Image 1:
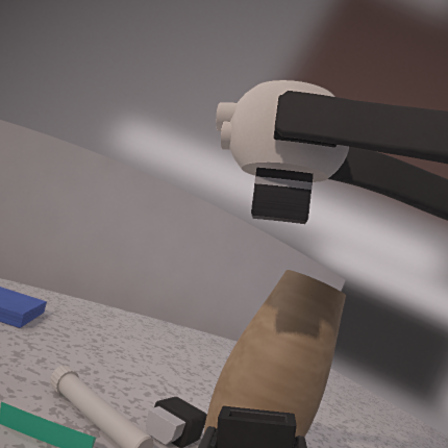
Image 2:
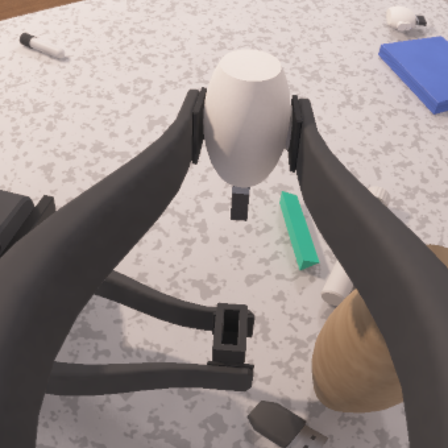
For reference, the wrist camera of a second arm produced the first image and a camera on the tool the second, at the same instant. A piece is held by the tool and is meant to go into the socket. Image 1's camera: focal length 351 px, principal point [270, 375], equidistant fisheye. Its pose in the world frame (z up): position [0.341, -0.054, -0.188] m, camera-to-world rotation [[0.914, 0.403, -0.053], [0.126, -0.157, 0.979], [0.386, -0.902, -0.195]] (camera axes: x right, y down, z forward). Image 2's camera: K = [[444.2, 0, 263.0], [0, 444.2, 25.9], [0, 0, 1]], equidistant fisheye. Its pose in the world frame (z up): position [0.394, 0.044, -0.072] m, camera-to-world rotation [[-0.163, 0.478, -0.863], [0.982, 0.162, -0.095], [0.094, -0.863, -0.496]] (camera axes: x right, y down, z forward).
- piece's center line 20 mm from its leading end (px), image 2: [245, 138]
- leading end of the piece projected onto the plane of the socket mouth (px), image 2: [230, 326]
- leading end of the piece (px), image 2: [239, 204]
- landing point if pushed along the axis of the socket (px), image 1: [257, 415]
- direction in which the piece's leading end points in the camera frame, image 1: [-0.11, 0.97, 0.22]
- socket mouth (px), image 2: [230, 326]
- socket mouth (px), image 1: [257, 415]
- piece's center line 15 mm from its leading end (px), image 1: [285, 167]
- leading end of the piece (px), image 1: [279, 219]
